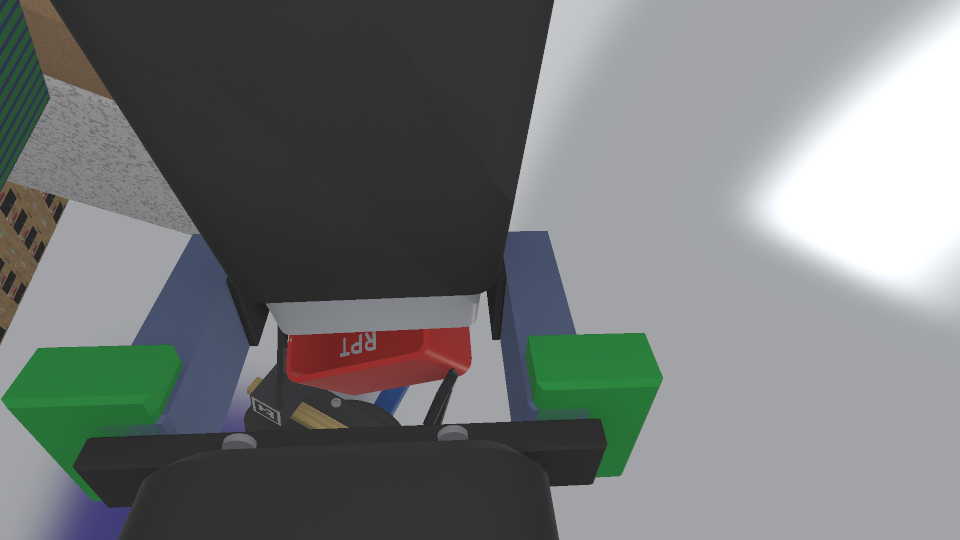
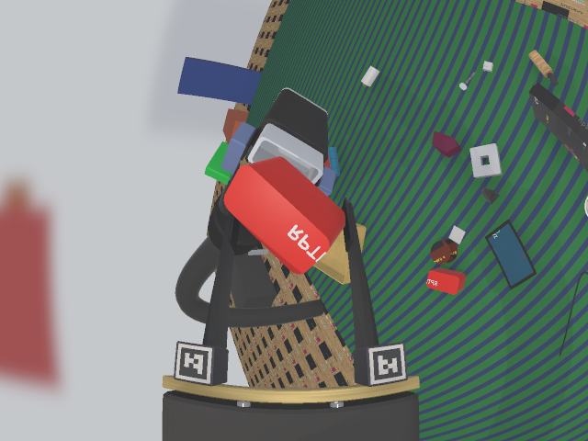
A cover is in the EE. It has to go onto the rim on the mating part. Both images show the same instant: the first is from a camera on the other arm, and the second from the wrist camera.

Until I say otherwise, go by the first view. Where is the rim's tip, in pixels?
(380, 291)
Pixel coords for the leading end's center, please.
(353, 329)
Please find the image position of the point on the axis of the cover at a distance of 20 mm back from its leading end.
(386, 342)
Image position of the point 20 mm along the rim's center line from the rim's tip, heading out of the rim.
(386, 323)
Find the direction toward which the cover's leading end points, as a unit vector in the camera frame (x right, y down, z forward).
[-0.39, -0.33, -0.86]
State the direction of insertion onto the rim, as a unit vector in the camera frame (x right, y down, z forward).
[0.07, -0.52, -0.85]
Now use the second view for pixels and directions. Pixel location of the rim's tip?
(285, 165)
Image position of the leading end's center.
(300, 201)
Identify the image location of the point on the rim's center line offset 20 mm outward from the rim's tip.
(280, 182)
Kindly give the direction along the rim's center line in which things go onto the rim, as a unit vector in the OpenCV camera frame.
[0.12, -0.70, 0.71]
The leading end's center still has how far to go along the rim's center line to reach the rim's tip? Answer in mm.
37.2 mm
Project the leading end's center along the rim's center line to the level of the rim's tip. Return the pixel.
(304, 167)
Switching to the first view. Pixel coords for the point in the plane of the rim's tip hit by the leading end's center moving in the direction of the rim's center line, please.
(336, 271)
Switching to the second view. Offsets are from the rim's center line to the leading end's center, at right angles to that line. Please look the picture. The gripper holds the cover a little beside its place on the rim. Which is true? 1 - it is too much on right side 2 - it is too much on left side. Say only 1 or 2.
1
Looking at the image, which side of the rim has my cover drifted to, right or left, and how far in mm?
Right, 13.9 mm
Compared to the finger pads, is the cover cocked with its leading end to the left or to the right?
right
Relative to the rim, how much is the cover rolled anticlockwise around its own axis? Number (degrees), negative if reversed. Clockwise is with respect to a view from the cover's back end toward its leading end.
1
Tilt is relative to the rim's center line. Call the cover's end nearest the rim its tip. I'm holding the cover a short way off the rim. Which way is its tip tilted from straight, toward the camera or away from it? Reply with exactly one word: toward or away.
away
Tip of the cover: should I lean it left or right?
Left.
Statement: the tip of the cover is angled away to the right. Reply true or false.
true
